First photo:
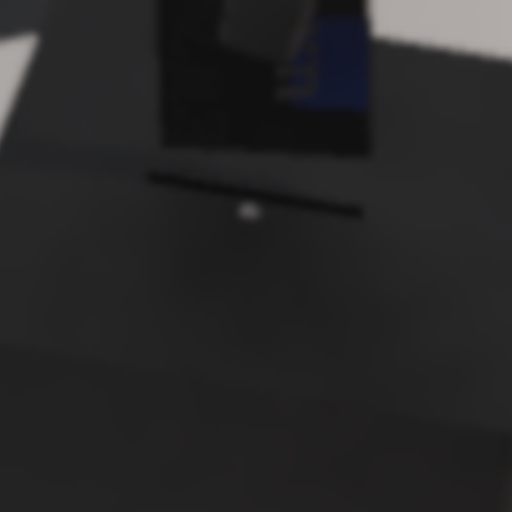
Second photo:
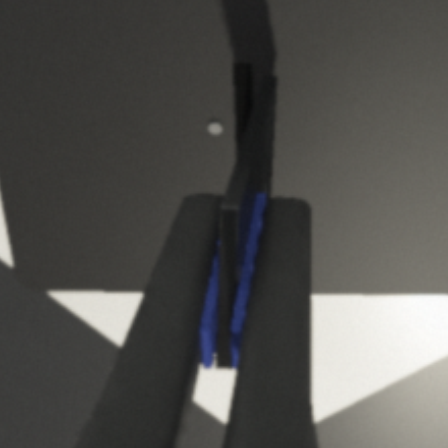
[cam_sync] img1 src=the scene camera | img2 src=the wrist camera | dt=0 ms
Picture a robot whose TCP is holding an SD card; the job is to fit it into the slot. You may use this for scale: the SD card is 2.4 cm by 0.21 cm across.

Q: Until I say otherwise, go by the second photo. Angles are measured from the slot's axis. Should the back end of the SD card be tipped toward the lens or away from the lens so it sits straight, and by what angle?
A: Away from the lens, 8°
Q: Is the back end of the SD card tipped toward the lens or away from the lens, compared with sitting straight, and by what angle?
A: Toward the lens, 8°
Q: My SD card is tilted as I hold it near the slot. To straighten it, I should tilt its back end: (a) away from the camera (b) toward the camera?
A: a
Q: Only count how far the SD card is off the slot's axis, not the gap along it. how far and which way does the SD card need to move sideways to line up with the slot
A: 4 mm left
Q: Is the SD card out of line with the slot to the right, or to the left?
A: right
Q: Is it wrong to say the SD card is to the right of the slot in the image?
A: No
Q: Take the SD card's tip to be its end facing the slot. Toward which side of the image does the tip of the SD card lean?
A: Right
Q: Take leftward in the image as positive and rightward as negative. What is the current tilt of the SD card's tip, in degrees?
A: -2°
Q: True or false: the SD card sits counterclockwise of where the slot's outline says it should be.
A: False.
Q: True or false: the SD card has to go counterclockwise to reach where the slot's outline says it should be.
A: True.
